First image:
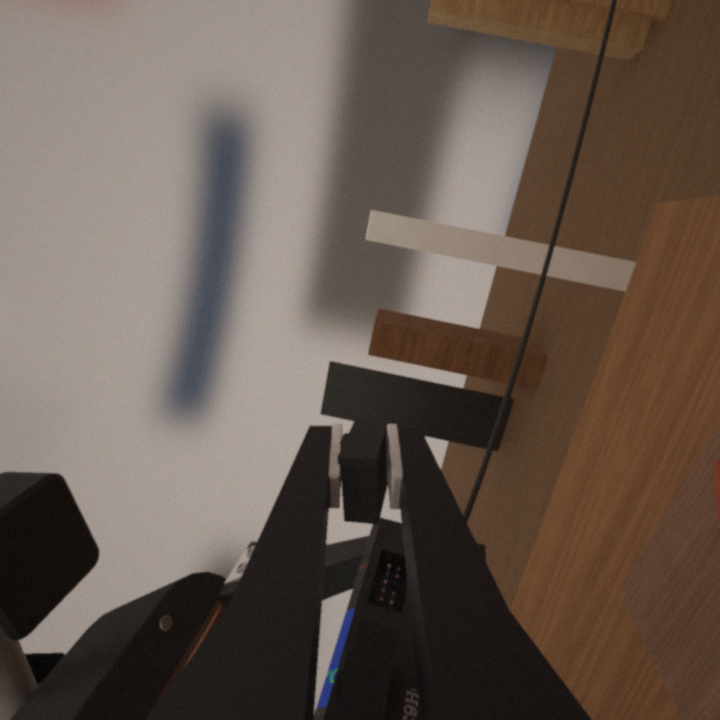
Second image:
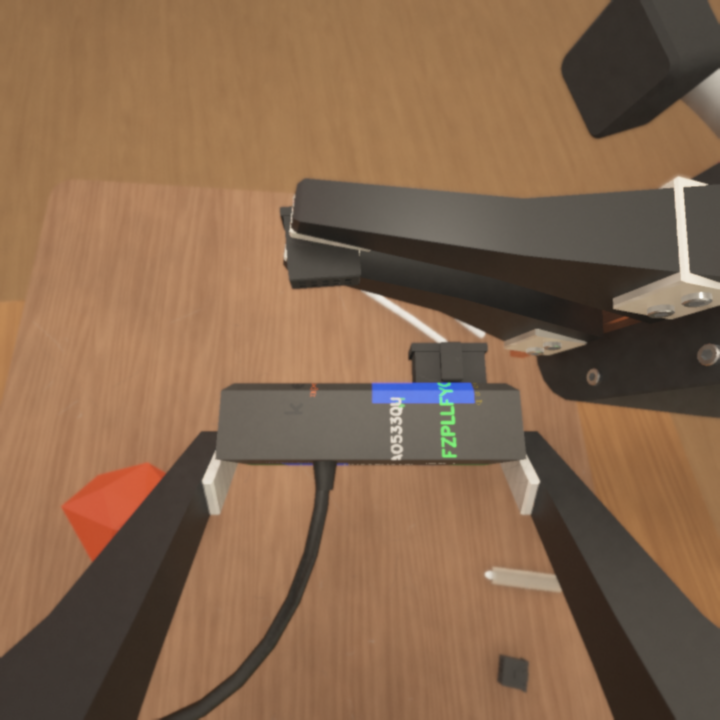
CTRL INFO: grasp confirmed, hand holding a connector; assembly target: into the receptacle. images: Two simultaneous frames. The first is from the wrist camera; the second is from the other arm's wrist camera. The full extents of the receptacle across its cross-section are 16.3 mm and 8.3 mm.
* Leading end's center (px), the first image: (367, 501)
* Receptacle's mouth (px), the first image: (391, 578)
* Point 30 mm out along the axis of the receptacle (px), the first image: (408, 484)
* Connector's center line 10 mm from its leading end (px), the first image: (365, 463)
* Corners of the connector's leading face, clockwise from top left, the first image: (358, 481), (388, 483), (378, 525), (344, 522)
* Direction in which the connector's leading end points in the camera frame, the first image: [0.05, 0.95, 0.31]
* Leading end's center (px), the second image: (325, 283)
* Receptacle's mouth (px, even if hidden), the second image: (326, 389)
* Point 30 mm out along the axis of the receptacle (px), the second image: (328, 268)
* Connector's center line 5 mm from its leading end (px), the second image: (323, 261)
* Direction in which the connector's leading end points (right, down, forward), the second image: [0.09, 0.99, -0.09]
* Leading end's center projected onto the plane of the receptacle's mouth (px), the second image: (323, 380)
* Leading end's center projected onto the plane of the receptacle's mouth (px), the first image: (358, 569)
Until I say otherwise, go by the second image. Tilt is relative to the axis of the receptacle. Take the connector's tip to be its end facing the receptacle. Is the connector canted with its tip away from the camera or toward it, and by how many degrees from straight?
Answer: Tip away from the camera, 9°
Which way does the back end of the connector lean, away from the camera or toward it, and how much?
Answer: Toward the camera, 9 degrees.
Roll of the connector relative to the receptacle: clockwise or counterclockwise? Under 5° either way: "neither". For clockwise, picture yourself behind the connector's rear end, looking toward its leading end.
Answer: neither
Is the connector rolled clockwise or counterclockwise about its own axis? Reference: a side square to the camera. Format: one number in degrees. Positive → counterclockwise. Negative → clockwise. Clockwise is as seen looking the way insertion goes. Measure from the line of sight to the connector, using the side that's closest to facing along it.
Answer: 0
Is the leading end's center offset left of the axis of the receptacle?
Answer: Yes
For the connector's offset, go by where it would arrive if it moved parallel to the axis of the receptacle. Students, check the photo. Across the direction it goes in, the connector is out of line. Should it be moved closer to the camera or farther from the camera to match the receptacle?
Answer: Farther
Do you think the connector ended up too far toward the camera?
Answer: Yes
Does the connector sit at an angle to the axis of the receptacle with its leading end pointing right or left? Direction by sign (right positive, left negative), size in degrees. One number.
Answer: 6
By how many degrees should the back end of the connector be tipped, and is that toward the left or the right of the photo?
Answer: 6°, toward the right.
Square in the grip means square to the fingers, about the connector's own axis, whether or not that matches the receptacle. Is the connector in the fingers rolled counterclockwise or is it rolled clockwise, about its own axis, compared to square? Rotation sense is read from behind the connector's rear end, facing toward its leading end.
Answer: Clockwise
